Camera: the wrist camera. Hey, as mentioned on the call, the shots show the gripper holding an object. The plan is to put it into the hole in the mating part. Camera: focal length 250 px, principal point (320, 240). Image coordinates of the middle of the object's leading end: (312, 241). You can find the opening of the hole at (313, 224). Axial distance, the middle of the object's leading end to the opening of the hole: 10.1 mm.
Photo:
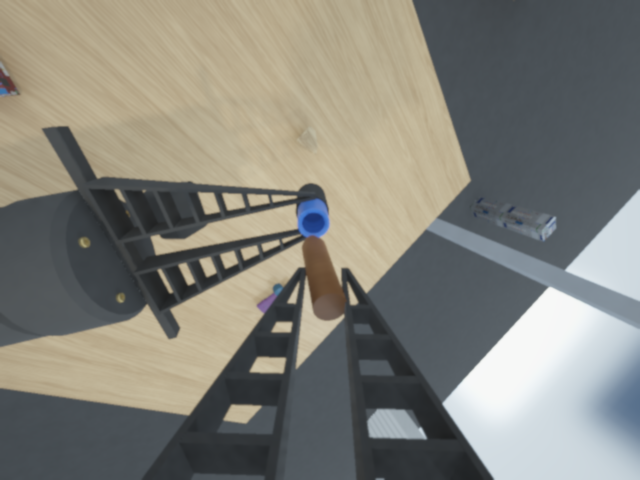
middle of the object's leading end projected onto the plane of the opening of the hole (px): (311, 233)
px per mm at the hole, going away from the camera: 1.6
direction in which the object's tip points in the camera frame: [-0.15, -0.44, 0.88]
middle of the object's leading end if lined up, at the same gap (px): (314, 231)
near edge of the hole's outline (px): (312, 213)

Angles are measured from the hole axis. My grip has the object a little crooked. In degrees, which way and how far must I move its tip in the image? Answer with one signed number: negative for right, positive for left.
-5°

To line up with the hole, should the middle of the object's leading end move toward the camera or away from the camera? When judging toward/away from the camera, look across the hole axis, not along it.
toward

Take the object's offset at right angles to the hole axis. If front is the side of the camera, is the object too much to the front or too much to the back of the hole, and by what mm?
Too much to the back, 5.6 mm.
